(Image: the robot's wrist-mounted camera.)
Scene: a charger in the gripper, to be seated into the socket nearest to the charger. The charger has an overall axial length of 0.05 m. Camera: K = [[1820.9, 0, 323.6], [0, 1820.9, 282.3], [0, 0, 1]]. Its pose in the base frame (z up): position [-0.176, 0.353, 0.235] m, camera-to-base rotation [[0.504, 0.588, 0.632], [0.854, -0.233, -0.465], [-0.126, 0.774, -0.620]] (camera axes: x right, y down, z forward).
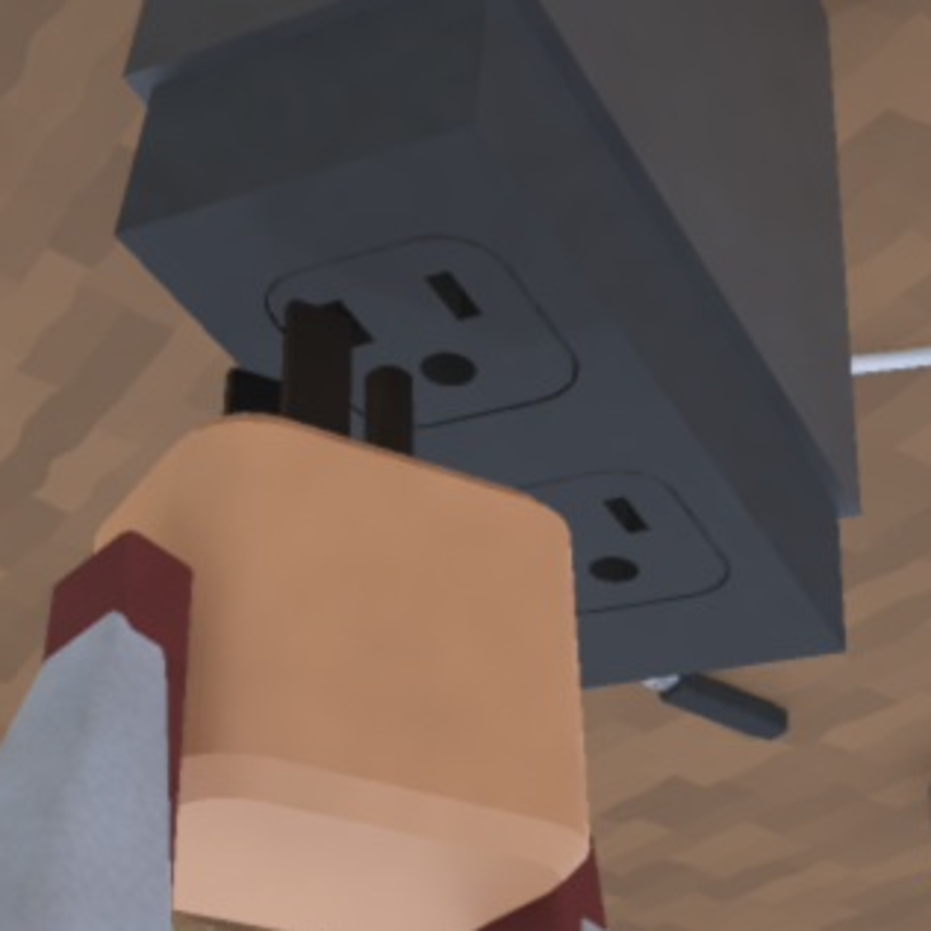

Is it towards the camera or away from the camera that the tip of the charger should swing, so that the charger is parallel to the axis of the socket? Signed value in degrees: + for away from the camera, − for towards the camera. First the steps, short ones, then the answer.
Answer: If it were straight, the charger would be seen about 54° from end-on
It's seen about 55° from end-on
Its tail end leans 55 - 54 = 1° away from the camera, so its tip points towards the camera
Final answer: 1
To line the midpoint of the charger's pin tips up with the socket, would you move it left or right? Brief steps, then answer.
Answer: Tip at x=335, y=359, socket at x=422, y=338
Gap along the axis ≈ 12.7 mm
Pushed straight in, it lands at x=350, y=258
Its miss has a component of 81.7 px left
Scale that way ≈ 9.72 px/mm
Offset = 81.7 / 9.72 = 8.4 mm
Final answer: right
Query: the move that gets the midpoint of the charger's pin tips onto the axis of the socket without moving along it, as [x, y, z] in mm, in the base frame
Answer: [14.4, 0.5, 0.0]
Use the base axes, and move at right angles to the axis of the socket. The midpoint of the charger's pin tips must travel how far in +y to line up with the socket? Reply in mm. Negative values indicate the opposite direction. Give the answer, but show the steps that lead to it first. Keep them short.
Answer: Move right ≈ 8.4 mm, along [0.56, 0.83, 0.00]
Move away from the camera ≈ 11.7 mm, along [0.83, -0.56, 0.00]
y: 8.4 × 0.83 + 11.7 × -0.56 = 0.4 mm
Final answer: 0.4
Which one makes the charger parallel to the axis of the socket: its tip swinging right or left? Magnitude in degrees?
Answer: right, 6°
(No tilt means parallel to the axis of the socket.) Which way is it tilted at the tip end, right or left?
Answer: left
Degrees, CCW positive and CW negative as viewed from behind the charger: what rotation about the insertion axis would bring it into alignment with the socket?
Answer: -31°
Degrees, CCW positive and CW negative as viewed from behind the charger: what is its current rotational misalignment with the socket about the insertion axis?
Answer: 31°
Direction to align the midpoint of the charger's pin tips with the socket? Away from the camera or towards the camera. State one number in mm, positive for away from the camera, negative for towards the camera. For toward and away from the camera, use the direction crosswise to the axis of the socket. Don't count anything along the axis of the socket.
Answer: 11.7
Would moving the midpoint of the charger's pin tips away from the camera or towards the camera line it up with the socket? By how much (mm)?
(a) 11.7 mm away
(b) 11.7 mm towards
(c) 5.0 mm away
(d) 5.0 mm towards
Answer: a
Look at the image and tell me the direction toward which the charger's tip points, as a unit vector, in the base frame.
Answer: [-0.08, -0.07, -0.99]
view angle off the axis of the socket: 53°
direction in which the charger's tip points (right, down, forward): [0.02, -0.80, 0.60]
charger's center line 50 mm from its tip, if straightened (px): x=258, y=864
